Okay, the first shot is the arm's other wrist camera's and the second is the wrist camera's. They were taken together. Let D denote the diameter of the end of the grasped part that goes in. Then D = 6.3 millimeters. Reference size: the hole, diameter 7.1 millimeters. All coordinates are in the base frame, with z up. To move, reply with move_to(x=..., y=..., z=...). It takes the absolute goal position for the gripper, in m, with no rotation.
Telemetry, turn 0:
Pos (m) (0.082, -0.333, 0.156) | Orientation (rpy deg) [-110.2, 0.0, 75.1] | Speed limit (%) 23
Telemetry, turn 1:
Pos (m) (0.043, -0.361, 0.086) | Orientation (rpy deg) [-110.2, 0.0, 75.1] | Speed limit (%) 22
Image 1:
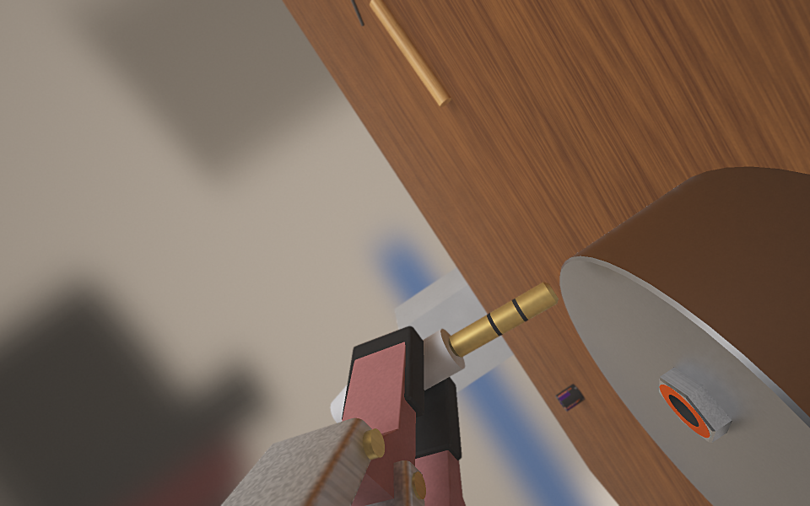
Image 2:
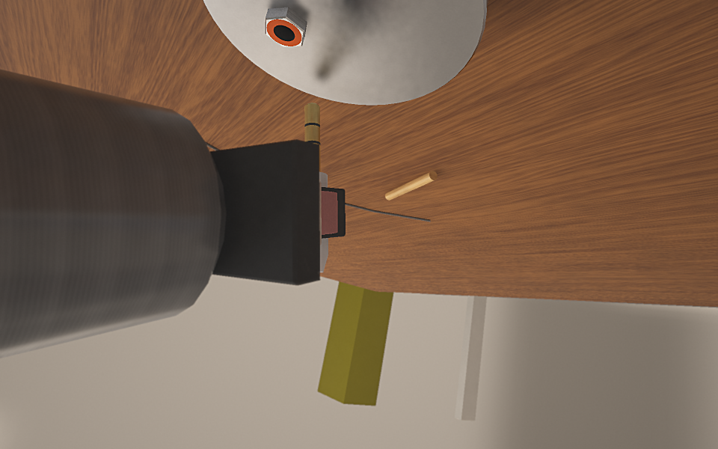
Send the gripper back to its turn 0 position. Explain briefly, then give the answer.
Now at (0.043, -0.361, 0.086)
Move by (0.039, 0.028, 0.070)
x: 0.043 + 0.039 = 0.082
y: -0.361 + 0.028 = -0.333
z: 0.086 + 0.070 = 0.156
Final answer: move_to(x=0.082, y=-0.333, z=0.156)
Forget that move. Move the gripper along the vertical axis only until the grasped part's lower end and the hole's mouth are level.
move_to(x=0.043, y=-0.361, z=0.083)
